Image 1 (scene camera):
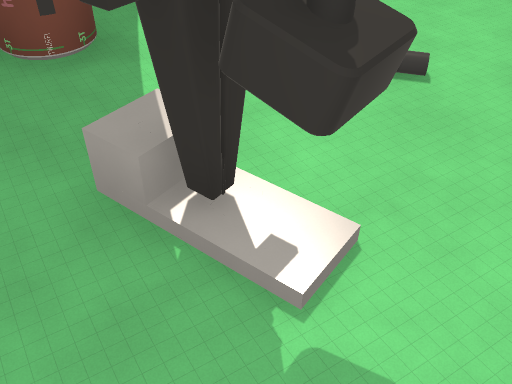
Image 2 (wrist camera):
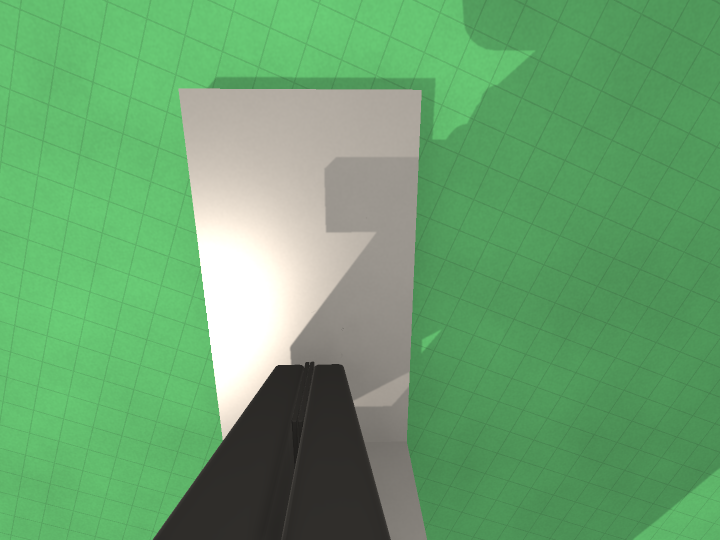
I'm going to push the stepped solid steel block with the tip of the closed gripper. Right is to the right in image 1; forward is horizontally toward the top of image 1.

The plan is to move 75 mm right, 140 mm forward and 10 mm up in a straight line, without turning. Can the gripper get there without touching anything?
Yes
